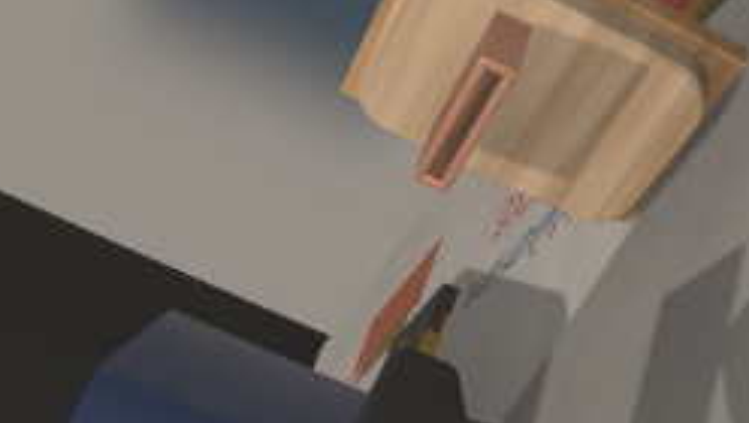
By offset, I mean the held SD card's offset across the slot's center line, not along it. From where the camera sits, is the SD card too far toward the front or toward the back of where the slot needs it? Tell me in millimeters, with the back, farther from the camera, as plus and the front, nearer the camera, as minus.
-3.2 mm
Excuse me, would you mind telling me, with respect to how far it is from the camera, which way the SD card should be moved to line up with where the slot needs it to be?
Farther from the camera
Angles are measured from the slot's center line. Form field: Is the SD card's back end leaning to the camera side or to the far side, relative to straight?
The back end leans 17.6° to the far side.
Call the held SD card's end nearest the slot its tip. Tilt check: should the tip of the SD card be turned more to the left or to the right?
left
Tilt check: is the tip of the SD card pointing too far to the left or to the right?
right
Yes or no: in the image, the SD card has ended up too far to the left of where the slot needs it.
No
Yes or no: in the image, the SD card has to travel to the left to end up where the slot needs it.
Yes
